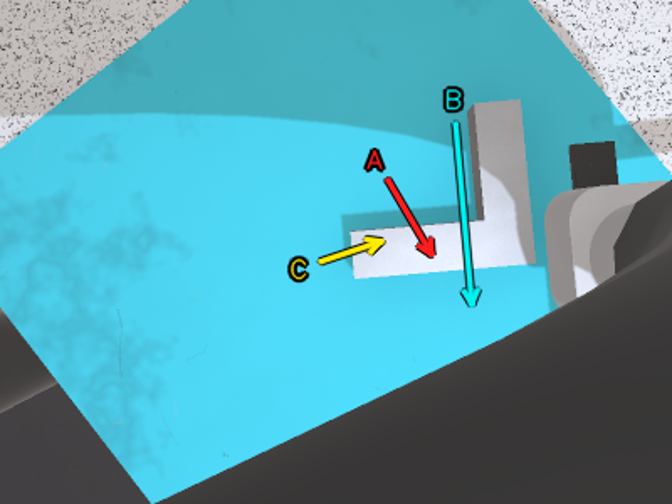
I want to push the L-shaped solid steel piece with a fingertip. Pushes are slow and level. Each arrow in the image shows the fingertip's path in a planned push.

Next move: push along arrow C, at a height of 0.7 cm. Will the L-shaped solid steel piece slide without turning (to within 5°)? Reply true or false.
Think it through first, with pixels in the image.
The push goes from (320, 261) to (381, 241).
In the image, it goes mostly right.
The center of mass is at (463, 212).
The push's line passes through the center of mass.
Pushing right, through the center of mass, slides it with almost no turn.
Answer: true
